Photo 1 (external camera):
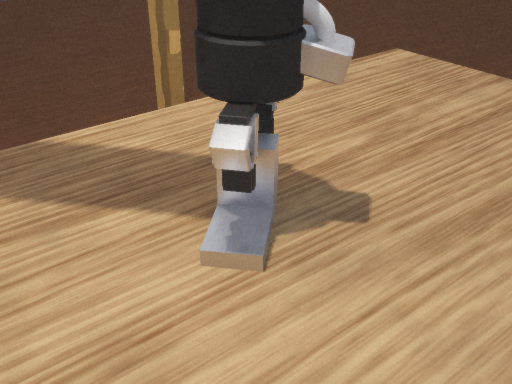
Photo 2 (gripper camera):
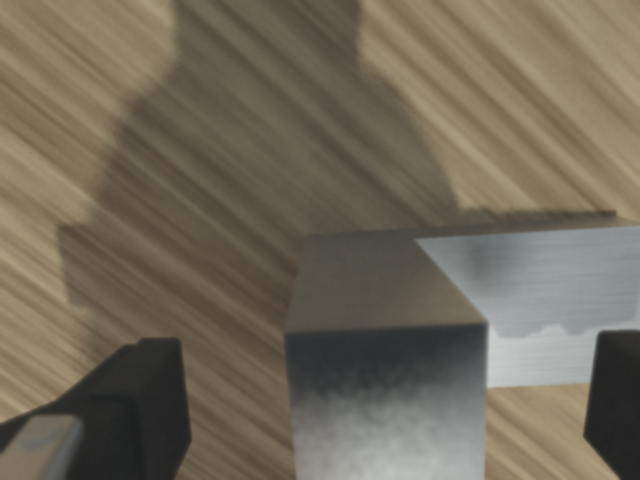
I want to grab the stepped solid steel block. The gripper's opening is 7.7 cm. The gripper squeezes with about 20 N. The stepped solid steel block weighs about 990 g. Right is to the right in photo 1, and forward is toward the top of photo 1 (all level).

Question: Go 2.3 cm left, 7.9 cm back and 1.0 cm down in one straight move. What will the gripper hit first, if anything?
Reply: The stepped solid steel block
